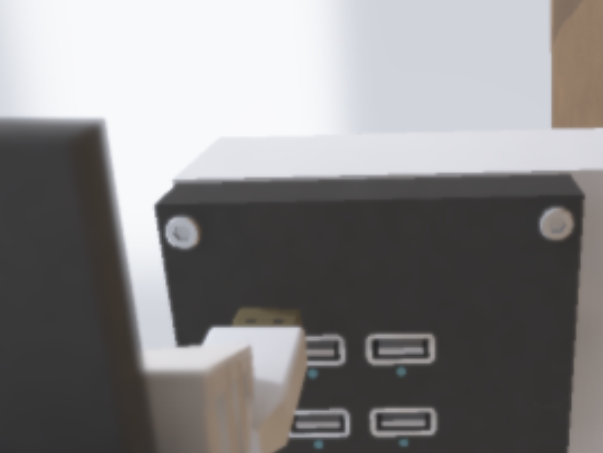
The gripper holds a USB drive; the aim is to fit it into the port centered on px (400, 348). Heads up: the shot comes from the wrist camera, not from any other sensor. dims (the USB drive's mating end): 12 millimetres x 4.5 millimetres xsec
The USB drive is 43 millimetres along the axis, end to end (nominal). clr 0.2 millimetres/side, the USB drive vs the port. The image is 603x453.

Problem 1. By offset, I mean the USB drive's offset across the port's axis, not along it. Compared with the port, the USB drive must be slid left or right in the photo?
Right
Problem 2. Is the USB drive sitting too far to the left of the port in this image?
Yes
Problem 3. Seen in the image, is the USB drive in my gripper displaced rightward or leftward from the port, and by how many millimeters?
Leftward, 27.3 mm
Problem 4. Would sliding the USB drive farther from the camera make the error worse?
No
